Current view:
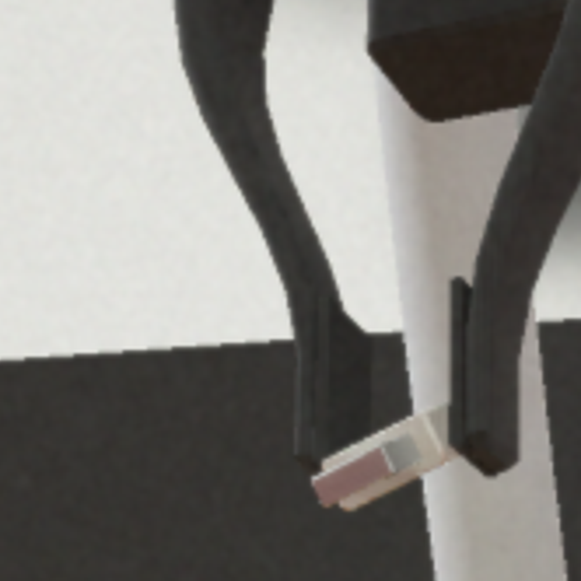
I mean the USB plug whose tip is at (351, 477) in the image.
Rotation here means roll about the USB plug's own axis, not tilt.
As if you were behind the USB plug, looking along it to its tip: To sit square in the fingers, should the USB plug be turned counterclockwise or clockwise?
counterclockwise
